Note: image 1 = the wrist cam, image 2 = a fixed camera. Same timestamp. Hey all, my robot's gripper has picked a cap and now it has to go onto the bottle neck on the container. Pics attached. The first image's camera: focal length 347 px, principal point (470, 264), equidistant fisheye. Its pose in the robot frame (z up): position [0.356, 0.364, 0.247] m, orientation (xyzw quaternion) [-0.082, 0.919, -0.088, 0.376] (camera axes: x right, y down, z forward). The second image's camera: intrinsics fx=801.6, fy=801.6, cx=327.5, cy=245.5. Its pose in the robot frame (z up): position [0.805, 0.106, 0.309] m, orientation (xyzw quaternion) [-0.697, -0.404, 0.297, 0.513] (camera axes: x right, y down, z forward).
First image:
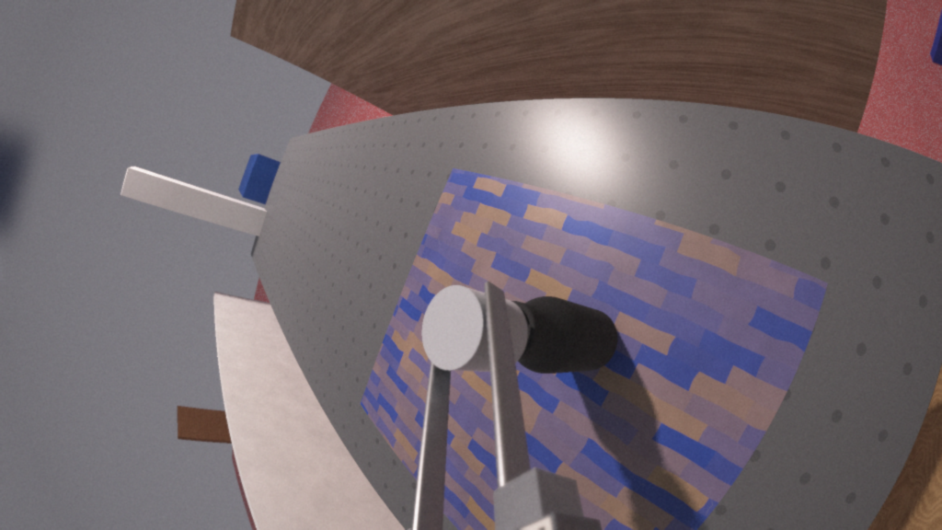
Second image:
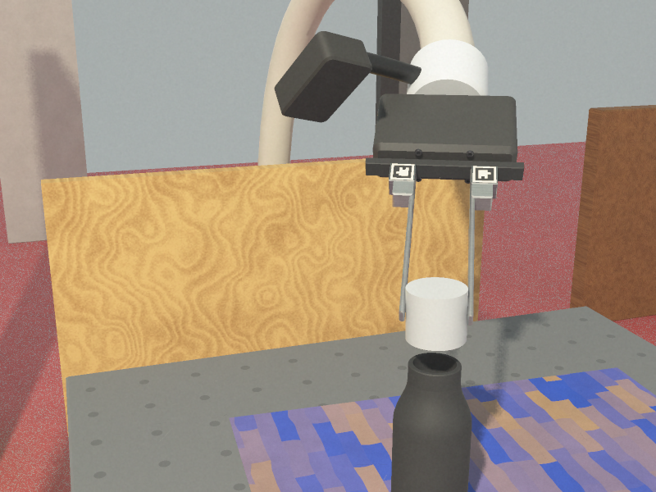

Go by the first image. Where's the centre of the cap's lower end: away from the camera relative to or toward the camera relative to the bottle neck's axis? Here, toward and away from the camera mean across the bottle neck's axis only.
Toward
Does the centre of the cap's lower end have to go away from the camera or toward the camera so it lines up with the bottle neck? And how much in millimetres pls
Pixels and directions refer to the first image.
Away, 3.3 mm
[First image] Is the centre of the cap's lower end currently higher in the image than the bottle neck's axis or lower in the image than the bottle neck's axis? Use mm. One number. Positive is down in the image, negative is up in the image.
3.2
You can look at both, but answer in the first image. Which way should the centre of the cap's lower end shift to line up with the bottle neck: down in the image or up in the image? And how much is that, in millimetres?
Up, 3.2 mm
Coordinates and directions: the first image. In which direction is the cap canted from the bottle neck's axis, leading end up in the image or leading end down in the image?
Down
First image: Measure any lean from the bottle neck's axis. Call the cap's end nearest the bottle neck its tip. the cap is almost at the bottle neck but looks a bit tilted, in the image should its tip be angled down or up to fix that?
its tip should be angled up.
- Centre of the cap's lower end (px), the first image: (496, 335)
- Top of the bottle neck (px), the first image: (509, 330)
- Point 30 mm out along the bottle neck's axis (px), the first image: (470, 324)
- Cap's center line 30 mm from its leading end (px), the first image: (452, 327)
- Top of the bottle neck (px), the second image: (434, 363)
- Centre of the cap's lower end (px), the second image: (435, 338)
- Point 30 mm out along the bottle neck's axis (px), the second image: (436, 316)
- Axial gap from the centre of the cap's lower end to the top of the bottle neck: 14.0 mm
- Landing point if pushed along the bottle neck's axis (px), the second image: (434, 360)
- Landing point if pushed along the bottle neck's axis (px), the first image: (513, 336)
